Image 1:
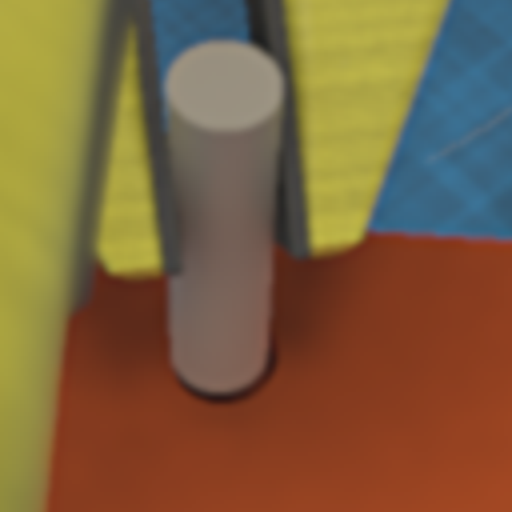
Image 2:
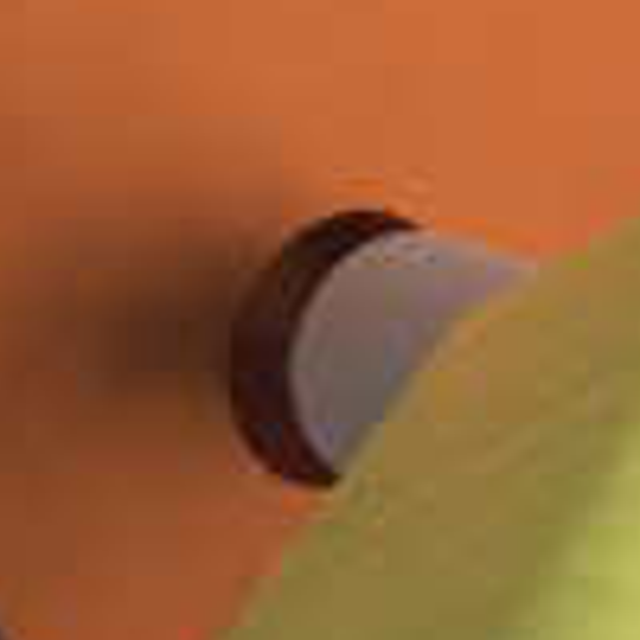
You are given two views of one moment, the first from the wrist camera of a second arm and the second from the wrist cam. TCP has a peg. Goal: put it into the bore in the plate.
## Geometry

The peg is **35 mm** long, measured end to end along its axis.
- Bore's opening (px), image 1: [225, 358]
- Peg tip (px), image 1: [219, 351]
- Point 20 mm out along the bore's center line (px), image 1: [195, 226]
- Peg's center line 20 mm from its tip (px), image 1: [222, 211]
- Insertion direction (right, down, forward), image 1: [0.03, 0.51, 0.86]
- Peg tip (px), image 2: [405, 360]
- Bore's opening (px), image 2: [346, 350]
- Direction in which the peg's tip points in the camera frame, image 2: [-0.56, -0.22, 0.80]
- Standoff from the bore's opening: 2 mm
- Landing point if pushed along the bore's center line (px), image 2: [363, 342]
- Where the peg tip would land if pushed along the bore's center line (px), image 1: [222, 364]
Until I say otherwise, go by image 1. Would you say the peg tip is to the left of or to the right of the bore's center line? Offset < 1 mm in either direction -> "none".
none
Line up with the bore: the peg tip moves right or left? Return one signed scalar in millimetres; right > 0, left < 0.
0
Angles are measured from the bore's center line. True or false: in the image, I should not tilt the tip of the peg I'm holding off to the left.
True
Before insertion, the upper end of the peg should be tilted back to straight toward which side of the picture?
Left
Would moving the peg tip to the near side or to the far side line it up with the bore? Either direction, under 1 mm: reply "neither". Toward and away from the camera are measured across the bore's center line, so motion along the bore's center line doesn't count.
neither
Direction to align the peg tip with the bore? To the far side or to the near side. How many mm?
1 mm to the far side
